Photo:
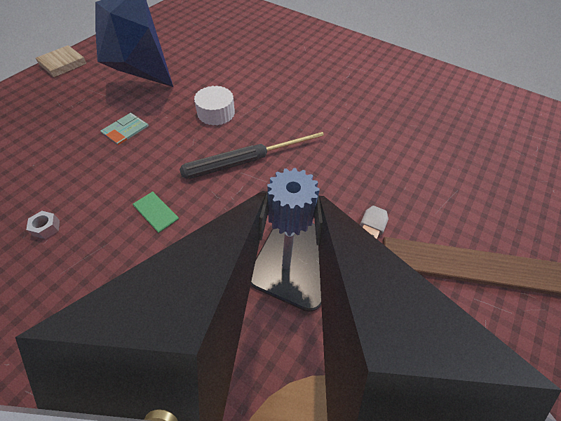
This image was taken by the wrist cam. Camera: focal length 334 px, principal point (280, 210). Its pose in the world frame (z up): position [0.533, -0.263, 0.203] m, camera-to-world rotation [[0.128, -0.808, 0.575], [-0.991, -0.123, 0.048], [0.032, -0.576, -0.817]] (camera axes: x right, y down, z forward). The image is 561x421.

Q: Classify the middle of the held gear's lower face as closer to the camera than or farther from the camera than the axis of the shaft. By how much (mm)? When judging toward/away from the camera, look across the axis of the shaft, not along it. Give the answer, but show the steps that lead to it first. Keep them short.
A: Lower end at (290, 216), shaft at (289, 232)
Gap along the axis ≈ 16.2 mm
Pushed straight on, it lands at (288, 232)
Its miss has a component of 0.6 px closer to the camera
Scale that way ≈ 1.55 px/mm
Offset = 0.6 / 1.55 = 0.4 mm
Final answer: 0.4 mm closer
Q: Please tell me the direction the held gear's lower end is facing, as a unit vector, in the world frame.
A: [0.00, 0.00, -1.00]
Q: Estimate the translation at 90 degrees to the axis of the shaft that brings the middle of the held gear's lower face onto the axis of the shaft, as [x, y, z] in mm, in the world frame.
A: [0.4, -0.4, 0.0]
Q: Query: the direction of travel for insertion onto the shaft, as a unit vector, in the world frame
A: [0.00, 0.00, -1.00]
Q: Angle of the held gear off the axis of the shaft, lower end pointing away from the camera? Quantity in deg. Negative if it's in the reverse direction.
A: 0
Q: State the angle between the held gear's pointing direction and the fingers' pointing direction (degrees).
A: 58
